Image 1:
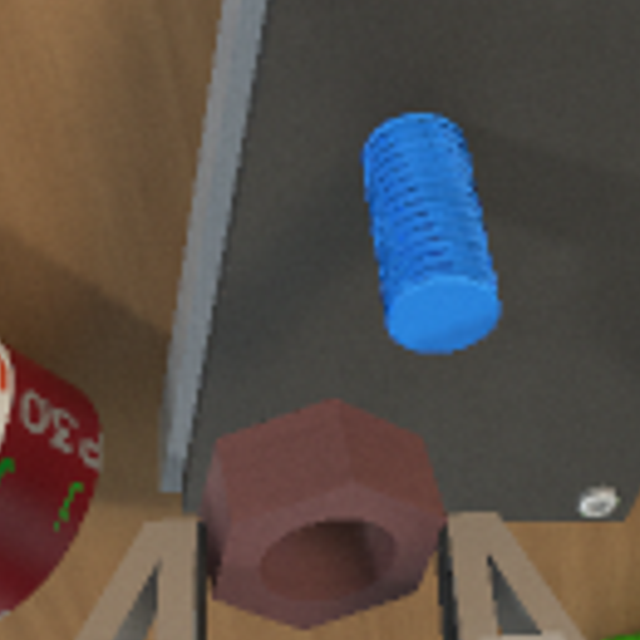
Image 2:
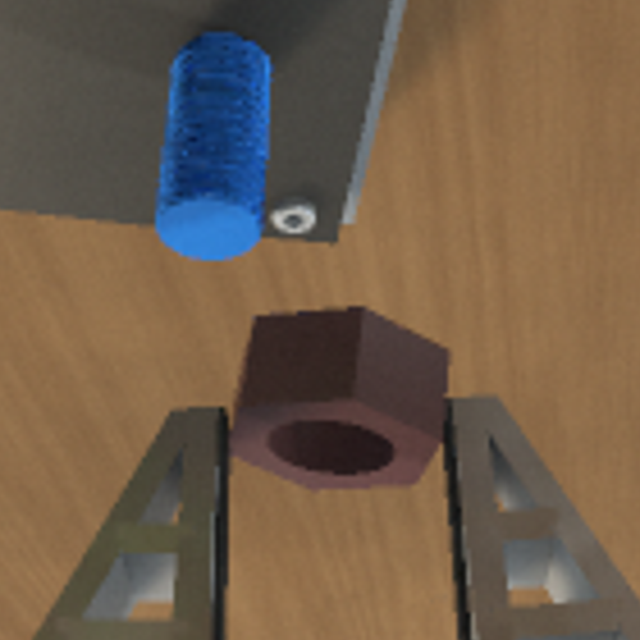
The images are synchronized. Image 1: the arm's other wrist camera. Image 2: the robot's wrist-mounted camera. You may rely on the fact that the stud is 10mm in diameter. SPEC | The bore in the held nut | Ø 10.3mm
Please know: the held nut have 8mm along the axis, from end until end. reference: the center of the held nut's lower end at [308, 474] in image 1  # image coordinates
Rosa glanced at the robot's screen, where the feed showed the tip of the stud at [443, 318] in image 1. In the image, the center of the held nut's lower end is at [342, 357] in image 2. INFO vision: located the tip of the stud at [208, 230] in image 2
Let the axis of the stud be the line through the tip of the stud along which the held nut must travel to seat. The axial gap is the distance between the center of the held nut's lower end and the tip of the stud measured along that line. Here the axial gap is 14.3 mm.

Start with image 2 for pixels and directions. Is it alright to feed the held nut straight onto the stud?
Not yet. Swing the held nut's rear end 6 degrees right and 4 degrees towards the camera, pivoting on its leading end. Shift the held nut 0.012 m left and 0.002 m away from the camera. Then guide it straight on.
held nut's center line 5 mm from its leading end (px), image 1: [320, 524]
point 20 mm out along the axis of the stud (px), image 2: [192, 421]
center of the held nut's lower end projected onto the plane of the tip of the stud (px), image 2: [343, 222]
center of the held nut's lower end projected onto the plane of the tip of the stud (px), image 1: [297, 335]
